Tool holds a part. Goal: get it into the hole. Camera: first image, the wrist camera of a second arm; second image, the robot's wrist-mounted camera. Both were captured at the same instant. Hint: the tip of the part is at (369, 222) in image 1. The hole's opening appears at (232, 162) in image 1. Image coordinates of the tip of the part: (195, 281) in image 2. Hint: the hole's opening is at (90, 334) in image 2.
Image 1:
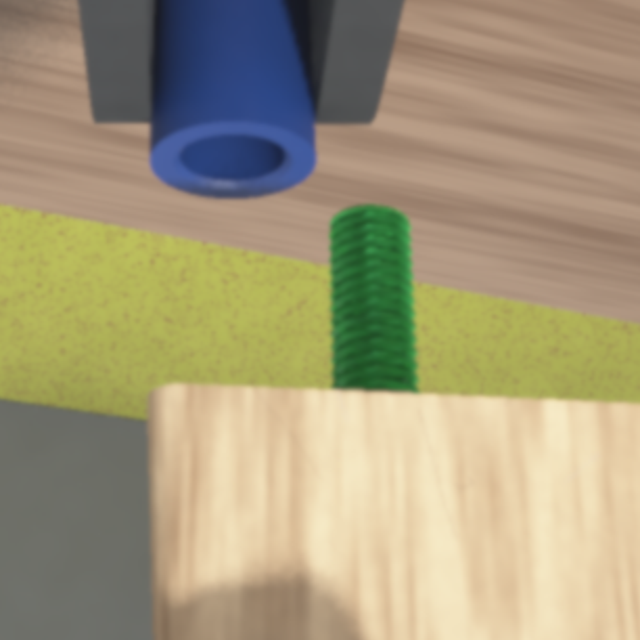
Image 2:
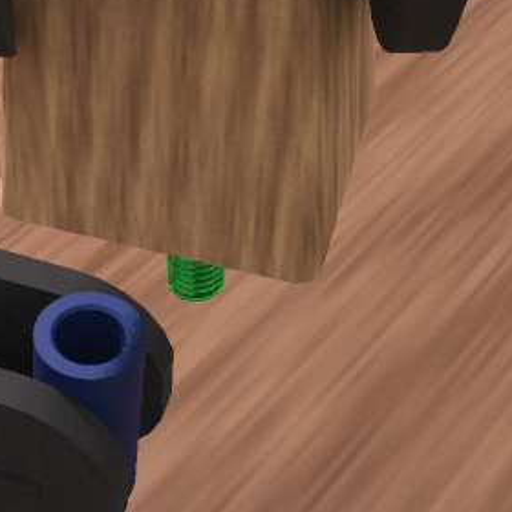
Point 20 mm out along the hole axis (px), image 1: (236, 455)
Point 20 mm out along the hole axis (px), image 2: (96, 184)
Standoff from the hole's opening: 0.6 mm
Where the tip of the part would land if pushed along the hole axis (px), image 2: (195, 286)
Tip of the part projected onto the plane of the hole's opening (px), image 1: (368, 214)
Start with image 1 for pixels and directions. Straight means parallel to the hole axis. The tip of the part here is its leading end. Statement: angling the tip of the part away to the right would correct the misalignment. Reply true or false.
false
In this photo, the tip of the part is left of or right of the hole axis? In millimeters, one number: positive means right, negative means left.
9.3
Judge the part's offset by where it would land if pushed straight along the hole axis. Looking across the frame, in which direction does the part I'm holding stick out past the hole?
To the right.
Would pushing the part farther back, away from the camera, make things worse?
Yes
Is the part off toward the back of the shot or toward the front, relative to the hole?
Toward the back
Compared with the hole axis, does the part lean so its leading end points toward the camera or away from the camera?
Away
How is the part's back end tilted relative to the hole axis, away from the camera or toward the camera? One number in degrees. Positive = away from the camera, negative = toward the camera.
-4
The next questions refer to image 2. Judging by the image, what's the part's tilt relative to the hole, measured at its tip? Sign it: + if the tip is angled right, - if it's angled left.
4°
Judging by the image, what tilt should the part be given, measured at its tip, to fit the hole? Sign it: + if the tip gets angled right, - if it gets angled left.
-4°
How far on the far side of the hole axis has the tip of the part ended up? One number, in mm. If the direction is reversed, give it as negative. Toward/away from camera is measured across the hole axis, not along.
7.6
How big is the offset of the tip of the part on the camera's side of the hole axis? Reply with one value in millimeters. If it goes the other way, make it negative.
-7.6
